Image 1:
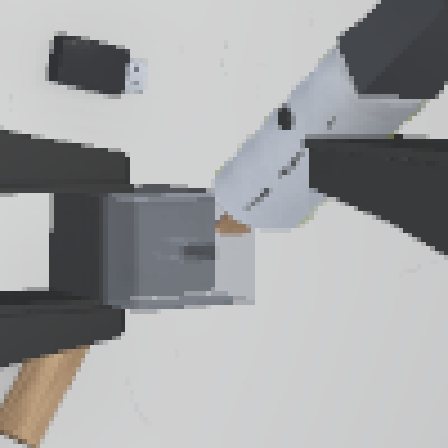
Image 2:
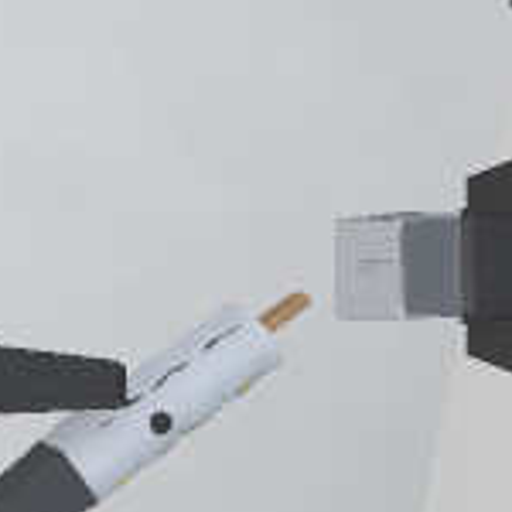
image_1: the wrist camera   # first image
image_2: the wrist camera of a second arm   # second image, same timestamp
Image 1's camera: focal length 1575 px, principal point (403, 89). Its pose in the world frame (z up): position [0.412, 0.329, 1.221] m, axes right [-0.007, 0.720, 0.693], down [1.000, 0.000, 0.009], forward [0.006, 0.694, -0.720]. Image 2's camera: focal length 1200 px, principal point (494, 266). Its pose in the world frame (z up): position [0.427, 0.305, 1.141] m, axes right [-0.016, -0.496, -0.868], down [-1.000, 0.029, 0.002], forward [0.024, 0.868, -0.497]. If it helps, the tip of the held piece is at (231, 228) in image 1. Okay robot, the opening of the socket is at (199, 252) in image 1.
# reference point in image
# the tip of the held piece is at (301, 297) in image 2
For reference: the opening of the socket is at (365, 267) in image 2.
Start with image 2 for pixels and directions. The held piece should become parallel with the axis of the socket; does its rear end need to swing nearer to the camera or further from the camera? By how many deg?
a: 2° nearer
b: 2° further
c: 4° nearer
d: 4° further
c

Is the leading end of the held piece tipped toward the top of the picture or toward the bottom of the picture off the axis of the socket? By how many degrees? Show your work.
Leading end at (301, 297)
30 mm back along its center line: (59, 477)
If it were straight, that would be at (8, 302)
The difference has a component of 179.7 px toward the bottom of the picture
At about 10.8 px/mm, that's 179.7 / 10.8 = 16.6 mm
Its rear end leans asin(16.6 / 30) = 34° that way, so its leading end points toward the top of the picture
=> up, 34°

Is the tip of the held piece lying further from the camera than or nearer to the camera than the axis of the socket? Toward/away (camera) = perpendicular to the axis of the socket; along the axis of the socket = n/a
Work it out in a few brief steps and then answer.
Image 2: leading end at (301, 297), socket at (365, 267)
Image 1: leading end at (231, 228), socket at (199, 252)
Let g be the gap along the axis, d the offset away from image 2's camera, and s the offset downward in image 2
s ≈ 3.3 mm
In image 2 it looks 6.7 mm out along the axis: 0.85 g + 0.52 d - 0.01 s = 6.7
In image 1 it looks 2.6 mm out along the axis: 0.49 g + 0.85 d - 0.18 s = 2.6
Solving: g = 8.7 mm, d = -1.2 mm
=> nearer
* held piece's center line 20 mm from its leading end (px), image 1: (334, 122)
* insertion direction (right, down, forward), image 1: [-0.59, -0.01, 0.81]
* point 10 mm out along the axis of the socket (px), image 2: (284, 267)
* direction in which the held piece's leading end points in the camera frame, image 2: [0.69, -0.55, 0.47]
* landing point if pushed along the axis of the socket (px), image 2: (370, 296)
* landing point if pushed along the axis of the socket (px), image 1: (191, 222)

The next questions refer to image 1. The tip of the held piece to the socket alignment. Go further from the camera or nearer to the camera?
further

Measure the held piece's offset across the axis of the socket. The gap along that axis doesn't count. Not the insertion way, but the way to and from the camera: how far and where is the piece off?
1.7 mm too close to the camera
